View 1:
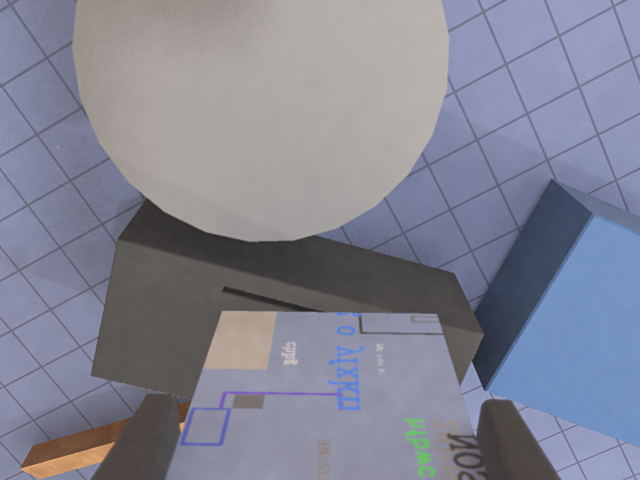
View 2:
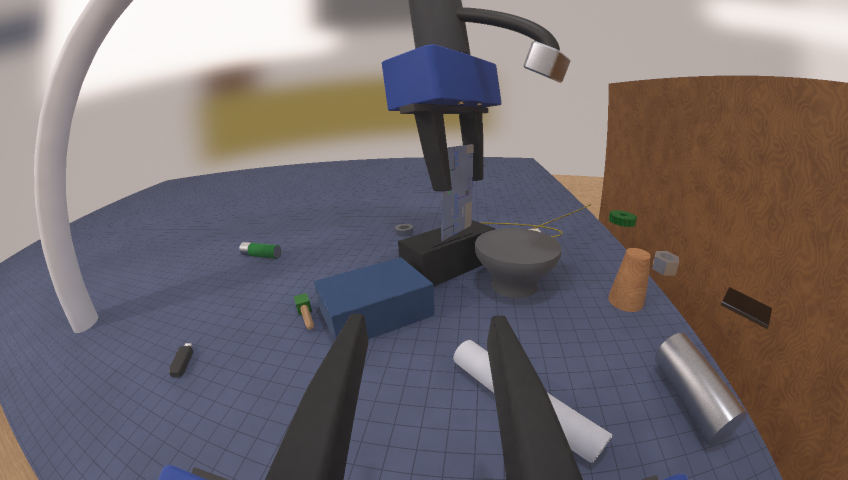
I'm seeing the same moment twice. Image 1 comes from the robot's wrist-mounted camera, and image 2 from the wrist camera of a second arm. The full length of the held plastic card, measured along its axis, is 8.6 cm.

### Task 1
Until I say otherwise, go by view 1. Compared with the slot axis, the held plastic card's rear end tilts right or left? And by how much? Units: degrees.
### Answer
2° left

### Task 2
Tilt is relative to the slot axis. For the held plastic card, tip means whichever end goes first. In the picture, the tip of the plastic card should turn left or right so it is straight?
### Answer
left

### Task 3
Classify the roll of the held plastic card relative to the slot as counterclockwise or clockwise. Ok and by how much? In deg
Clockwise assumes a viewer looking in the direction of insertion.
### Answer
16° counterclockwise

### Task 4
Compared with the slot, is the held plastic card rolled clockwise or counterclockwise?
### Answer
counterclockwise

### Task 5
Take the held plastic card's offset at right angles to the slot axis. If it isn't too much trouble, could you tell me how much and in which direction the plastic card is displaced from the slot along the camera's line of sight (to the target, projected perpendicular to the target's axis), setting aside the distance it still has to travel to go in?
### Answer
5.3 mm toward the camera

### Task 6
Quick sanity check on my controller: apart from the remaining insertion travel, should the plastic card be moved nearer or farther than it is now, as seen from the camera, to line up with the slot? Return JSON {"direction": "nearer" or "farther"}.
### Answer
{"direction": "farther"}

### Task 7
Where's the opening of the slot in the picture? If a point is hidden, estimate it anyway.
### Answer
(322, 314)

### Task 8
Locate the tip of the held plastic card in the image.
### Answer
(329, 313)

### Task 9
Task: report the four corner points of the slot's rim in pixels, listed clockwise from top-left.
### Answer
(225, 286), (416, 336), (414, 341), (224, 292)

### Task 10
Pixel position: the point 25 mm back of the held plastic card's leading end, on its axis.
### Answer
(328, 367)

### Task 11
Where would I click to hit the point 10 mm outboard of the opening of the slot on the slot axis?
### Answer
(322, 333)

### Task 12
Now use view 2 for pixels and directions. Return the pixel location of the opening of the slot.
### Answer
(453, 239)

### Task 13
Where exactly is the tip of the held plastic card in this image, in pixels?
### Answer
(457, 232)

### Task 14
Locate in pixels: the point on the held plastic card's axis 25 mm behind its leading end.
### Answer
(457, 208)

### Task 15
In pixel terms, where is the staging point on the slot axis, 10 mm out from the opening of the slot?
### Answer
(453, 230)

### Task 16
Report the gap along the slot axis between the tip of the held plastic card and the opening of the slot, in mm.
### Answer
9.4

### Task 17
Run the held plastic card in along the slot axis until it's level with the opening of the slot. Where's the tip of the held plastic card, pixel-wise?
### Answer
(457, 241)

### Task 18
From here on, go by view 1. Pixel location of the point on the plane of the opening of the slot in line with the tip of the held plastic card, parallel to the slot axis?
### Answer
(328, 296)

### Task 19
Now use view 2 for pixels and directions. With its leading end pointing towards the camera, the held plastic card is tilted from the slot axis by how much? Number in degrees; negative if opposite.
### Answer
1
